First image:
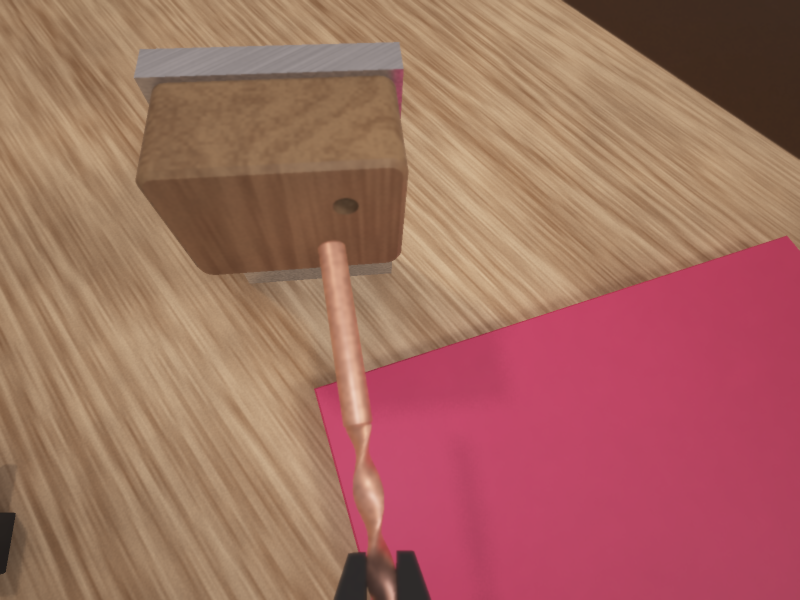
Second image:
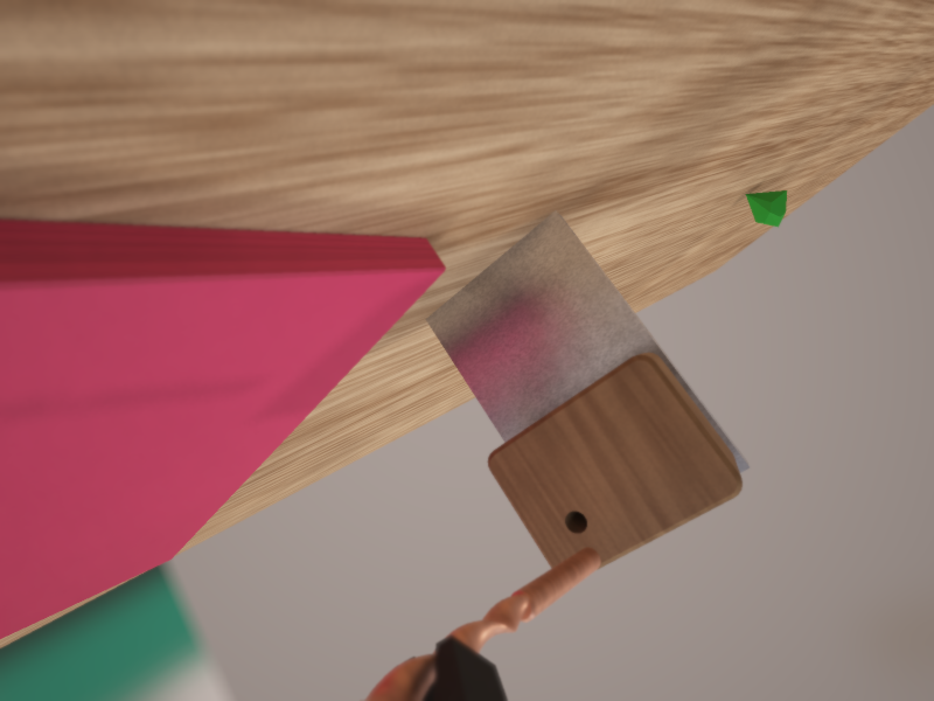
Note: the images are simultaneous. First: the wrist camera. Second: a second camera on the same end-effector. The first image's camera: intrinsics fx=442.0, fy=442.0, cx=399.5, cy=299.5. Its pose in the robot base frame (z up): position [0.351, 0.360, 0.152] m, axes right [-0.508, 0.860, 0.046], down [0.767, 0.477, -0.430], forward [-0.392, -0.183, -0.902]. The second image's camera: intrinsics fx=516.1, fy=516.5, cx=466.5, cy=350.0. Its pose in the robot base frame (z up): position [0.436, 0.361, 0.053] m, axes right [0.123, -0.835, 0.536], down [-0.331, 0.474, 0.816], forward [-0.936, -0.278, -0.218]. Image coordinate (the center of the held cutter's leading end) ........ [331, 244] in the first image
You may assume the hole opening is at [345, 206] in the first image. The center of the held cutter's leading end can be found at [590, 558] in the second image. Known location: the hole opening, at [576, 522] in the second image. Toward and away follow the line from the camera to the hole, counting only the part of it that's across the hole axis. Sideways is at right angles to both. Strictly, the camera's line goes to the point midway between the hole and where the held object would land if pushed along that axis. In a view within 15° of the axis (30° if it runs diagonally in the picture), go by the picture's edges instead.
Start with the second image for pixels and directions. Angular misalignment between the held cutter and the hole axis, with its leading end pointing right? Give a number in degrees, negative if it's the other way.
11.6
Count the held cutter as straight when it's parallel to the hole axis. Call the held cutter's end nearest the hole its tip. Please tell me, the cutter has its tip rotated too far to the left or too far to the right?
Too far to the right.
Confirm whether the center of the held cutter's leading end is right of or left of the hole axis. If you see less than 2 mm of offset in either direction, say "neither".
Right
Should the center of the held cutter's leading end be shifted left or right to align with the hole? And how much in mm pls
Left, 6.6 mm
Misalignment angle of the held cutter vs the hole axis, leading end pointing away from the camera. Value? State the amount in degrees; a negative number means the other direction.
1.0
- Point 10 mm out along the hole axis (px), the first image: [348, 246]
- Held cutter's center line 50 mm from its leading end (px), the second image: [465, 645]
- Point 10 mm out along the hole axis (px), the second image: [567, 536]
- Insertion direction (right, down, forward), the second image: [0.40, -0.02, 0.92]
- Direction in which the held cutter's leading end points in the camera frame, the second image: [0.55, 0.09, 0.83]
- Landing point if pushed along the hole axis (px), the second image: [600, 537]
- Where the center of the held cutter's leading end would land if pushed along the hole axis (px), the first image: [328, 189]
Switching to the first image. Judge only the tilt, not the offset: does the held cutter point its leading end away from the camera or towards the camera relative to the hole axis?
Towards
